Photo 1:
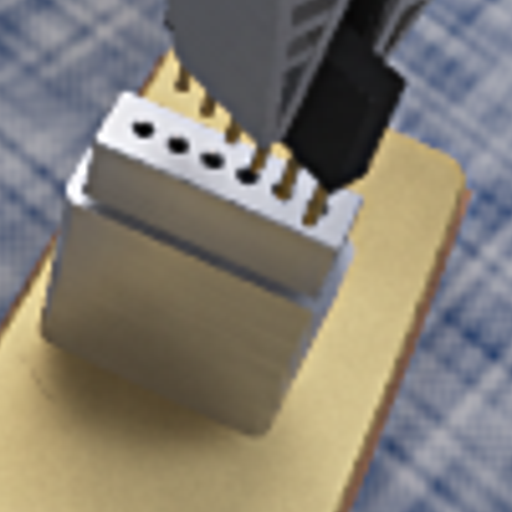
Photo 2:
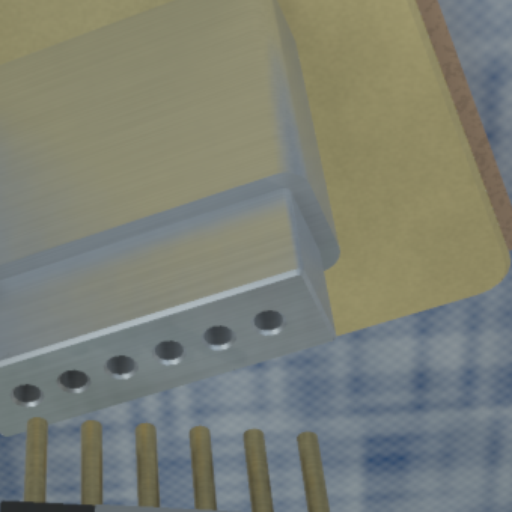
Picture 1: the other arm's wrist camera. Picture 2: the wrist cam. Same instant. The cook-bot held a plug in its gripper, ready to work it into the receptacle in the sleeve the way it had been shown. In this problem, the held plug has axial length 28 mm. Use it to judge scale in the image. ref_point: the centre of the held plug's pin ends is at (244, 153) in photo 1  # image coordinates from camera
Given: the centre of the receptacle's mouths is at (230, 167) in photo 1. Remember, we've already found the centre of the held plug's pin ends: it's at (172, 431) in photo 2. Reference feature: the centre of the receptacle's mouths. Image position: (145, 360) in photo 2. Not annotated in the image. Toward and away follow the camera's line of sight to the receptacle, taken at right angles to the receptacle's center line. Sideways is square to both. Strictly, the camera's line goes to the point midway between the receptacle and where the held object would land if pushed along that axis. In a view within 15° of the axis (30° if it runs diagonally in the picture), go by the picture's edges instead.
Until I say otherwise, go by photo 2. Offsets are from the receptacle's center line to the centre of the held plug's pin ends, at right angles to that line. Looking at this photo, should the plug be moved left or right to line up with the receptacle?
It should be moved left.
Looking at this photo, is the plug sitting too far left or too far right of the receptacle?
It's sitting too far right.
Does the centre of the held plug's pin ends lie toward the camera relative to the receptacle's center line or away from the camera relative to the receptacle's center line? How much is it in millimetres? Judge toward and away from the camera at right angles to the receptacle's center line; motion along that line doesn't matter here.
Away, 2.1 mm
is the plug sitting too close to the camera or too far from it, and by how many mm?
too far from the camera, 2.1 mm
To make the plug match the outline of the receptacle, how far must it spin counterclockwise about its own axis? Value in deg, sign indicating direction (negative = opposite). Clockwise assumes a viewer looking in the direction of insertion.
28
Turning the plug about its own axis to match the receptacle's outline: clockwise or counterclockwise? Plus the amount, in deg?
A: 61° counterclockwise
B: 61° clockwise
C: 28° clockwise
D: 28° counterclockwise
D
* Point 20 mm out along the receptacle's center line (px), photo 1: (263, 68)
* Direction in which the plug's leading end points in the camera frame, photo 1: [-0.08, 0.57, 0.82]
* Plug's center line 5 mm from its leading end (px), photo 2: (175, 475)
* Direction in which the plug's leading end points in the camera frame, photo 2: [0.01, -0.59, 0.80]
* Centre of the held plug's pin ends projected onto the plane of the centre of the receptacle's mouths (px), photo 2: (169, 373)
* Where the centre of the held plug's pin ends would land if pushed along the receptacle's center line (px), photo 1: (232, 186)
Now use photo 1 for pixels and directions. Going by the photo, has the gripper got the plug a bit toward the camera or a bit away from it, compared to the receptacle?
A bit toward the camera, 2.9 mm.
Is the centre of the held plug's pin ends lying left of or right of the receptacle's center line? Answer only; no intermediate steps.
Right
